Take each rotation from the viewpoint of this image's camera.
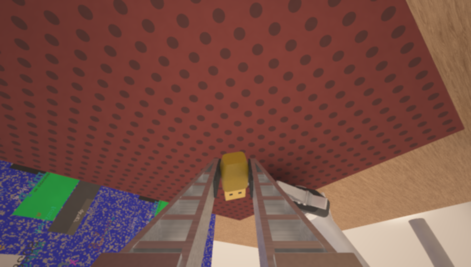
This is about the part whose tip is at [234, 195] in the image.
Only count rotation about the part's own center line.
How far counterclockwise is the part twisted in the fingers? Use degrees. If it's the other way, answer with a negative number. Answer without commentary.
13
